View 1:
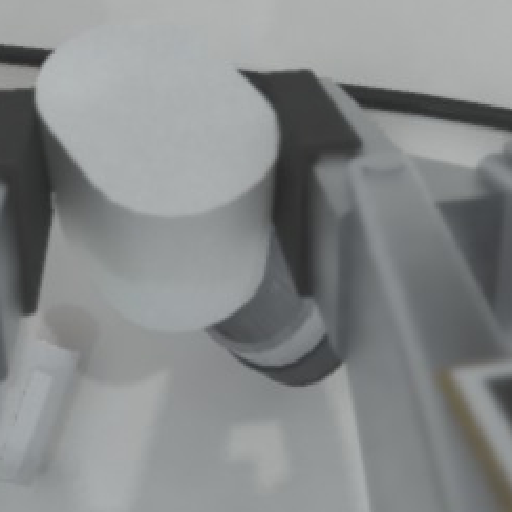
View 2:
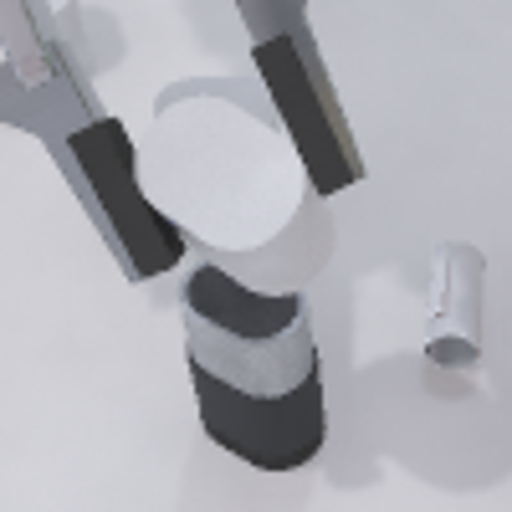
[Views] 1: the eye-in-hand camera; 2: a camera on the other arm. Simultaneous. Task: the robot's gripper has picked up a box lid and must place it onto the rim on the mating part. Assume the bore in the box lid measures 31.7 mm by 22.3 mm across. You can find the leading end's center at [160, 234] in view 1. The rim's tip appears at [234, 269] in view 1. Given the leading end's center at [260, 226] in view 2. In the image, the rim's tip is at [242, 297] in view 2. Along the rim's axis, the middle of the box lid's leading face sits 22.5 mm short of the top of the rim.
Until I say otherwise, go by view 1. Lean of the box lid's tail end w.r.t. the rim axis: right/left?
right
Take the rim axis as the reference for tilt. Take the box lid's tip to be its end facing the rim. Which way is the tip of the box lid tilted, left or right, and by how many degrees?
Left, 15 degrees
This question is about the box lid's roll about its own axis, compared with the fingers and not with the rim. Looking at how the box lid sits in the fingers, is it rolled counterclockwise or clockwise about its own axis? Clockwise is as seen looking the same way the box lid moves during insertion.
counterclockwise
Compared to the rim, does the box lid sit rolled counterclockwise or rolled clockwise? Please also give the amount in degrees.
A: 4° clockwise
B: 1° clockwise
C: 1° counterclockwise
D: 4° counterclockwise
A
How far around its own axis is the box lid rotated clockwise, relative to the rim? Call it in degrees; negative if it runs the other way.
4
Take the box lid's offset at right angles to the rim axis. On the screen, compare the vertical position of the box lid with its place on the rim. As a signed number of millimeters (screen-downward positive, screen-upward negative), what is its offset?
-1.2 mm
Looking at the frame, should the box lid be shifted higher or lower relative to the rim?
Lower
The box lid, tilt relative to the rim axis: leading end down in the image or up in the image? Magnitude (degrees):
19° down
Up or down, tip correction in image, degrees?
Up 19°
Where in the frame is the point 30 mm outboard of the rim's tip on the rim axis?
[185, 226]
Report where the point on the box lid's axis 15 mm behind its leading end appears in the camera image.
[157, 173]
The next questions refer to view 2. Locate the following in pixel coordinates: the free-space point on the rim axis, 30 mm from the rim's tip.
[226, 201]
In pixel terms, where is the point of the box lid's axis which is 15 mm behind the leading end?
[239, 199]
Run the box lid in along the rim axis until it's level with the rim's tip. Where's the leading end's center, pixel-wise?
[270, 296]
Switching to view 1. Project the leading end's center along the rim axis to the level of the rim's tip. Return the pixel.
[199, 266]
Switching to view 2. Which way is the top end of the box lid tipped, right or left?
It's tipped left.
